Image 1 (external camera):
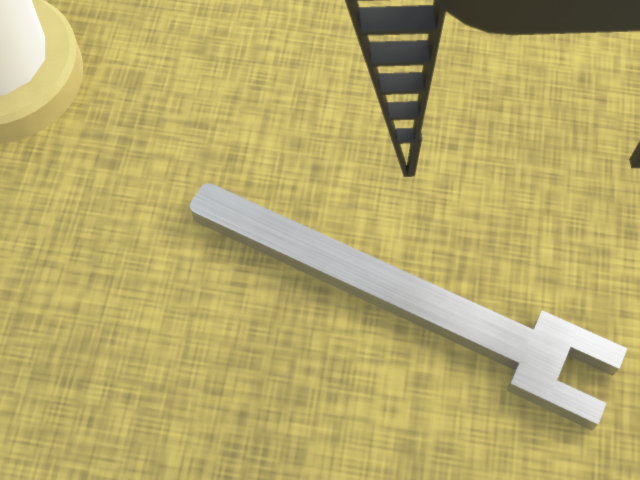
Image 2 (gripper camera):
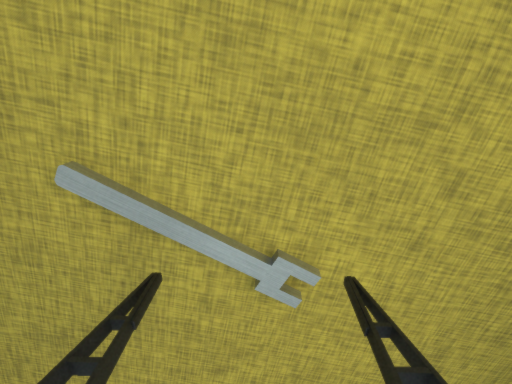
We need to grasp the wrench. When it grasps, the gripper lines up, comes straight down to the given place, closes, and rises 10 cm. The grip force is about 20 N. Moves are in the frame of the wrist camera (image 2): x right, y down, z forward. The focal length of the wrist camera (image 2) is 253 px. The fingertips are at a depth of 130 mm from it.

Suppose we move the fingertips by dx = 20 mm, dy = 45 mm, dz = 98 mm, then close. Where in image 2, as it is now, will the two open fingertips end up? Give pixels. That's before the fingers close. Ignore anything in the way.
[224, 289] and [327, 292]

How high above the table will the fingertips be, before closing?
7 mm

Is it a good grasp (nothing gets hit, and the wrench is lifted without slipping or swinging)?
No

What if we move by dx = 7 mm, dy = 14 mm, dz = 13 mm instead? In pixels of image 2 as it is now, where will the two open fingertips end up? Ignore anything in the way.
[182, 293] and [347, 297]

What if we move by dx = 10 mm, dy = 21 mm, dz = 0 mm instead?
[180, 316] and [362, 320]

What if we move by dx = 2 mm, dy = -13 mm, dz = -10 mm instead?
[157, 256] and [354, 260]

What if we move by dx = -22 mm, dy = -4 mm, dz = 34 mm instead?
[147, 253] and [290, 255]

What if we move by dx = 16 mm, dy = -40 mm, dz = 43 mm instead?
[208, 197] and [345, 199]

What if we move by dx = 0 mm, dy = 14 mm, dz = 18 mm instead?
[173, 290] and [333, 294]
